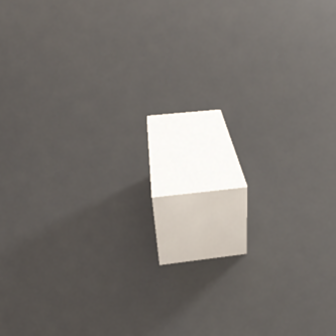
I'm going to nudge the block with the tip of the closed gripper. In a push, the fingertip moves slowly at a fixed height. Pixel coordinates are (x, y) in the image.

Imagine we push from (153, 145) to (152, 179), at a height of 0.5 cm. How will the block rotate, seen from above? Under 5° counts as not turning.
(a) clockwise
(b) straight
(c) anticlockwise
c
